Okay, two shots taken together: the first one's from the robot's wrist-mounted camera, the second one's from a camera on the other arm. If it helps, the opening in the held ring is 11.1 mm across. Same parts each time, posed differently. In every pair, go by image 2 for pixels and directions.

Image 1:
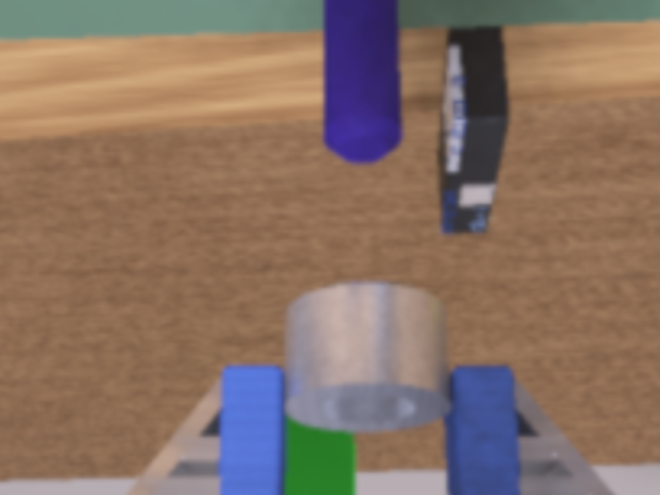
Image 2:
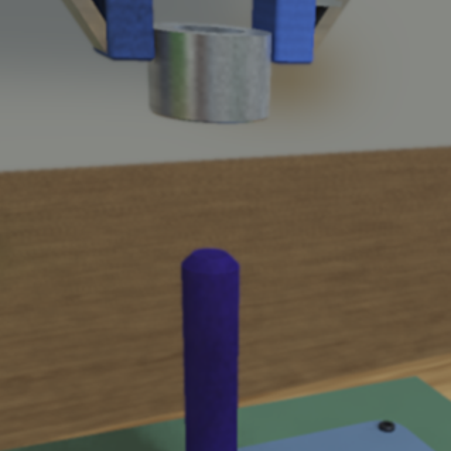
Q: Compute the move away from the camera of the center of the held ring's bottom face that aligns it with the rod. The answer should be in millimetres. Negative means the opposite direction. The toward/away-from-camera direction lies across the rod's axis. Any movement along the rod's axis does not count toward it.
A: 0
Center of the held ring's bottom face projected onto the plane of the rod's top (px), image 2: (210, 253)
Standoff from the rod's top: 23 mm

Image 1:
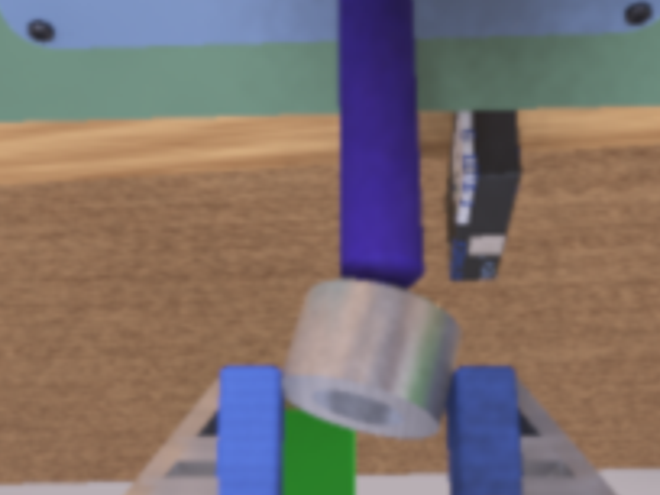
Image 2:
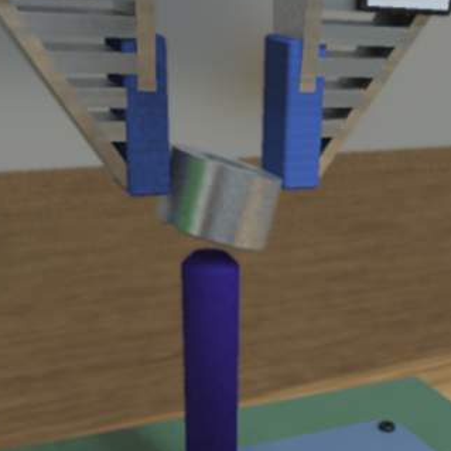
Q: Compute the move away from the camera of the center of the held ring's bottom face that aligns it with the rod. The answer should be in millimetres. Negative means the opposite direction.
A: 0
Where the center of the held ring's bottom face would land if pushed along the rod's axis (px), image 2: (210, 253)
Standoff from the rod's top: 4 mm

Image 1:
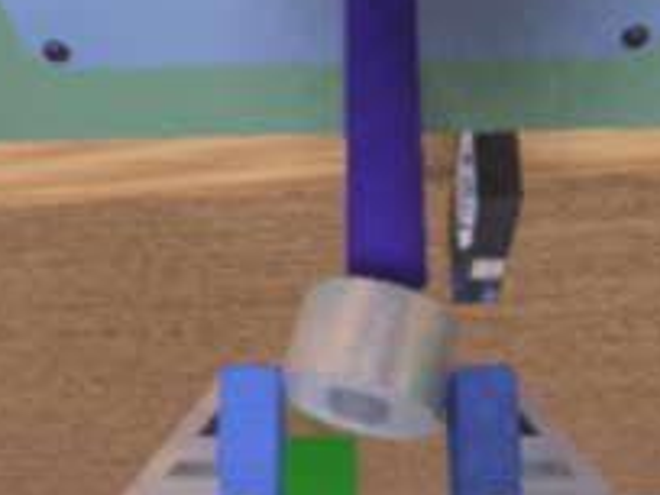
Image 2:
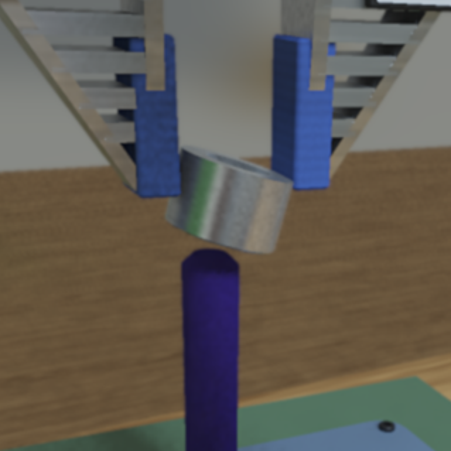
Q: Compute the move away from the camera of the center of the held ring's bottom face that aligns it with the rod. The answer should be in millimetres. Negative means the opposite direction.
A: 2
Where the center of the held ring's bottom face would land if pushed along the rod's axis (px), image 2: (220, 258)
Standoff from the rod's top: 4 mm

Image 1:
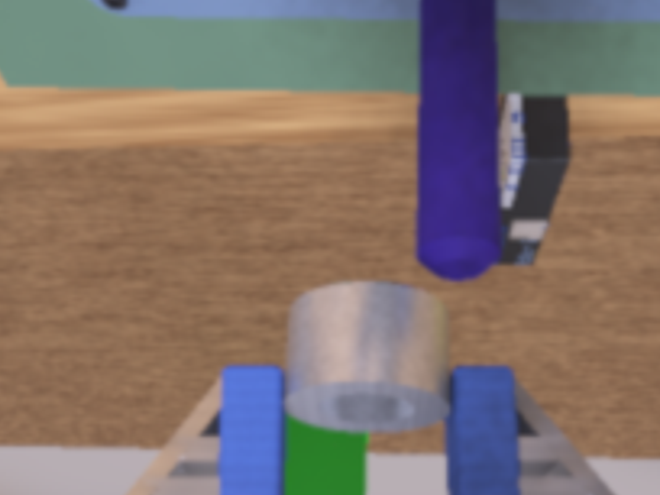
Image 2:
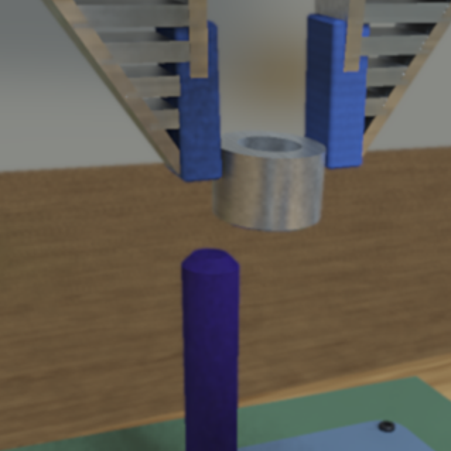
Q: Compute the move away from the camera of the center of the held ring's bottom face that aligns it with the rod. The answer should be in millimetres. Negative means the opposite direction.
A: -4
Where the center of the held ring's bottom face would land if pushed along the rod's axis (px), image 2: (265, 248)
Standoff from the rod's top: 6 mm

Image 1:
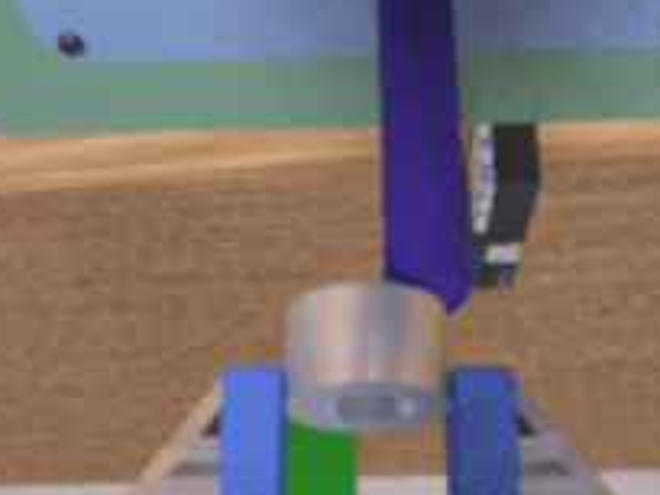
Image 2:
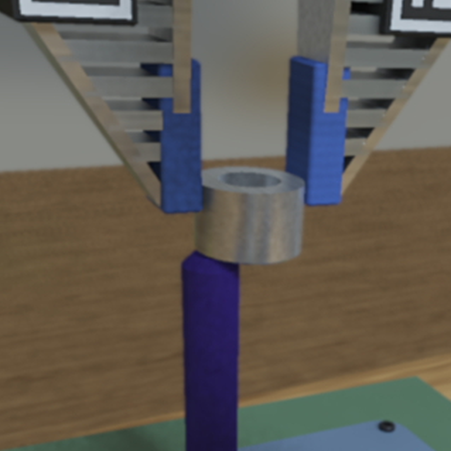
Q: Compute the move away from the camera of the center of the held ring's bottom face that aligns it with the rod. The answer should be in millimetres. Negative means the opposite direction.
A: -4
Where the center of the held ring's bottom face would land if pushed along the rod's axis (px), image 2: (247, 248)
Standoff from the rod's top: 0 mm
